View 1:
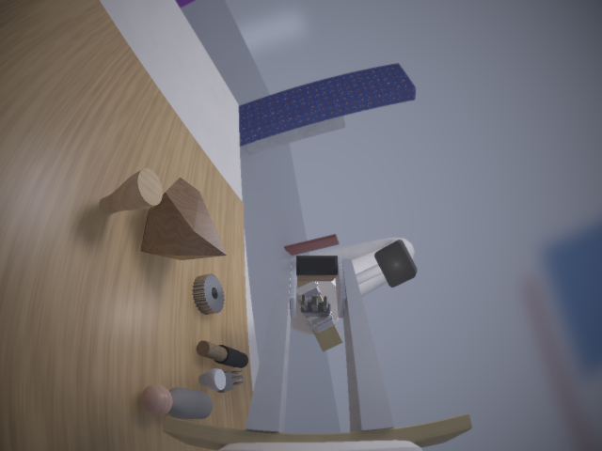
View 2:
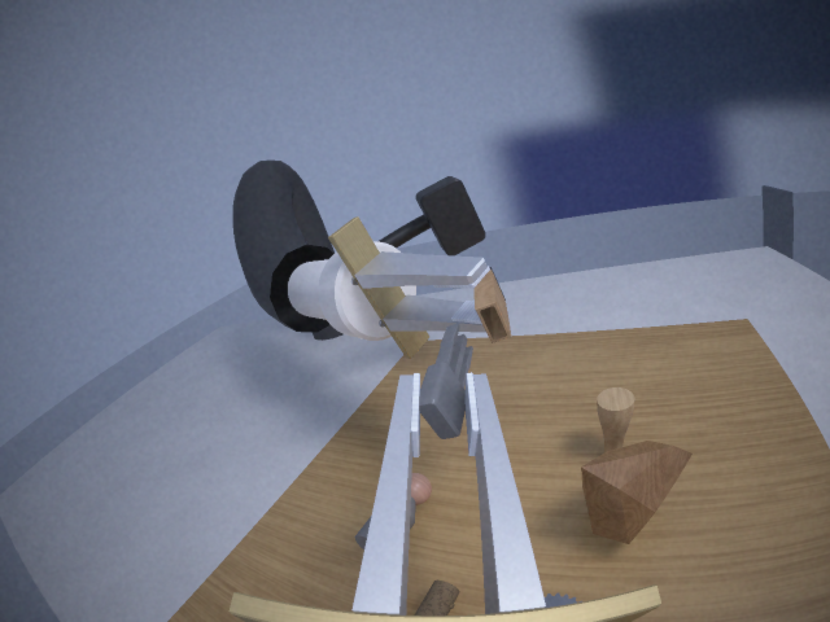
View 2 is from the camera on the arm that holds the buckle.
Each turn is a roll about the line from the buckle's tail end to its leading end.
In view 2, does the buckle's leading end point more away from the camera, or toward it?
Away
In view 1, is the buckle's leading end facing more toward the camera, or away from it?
Toward
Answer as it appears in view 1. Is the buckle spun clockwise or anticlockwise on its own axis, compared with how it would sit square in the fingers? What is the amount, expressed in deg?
Clockwise, 29°
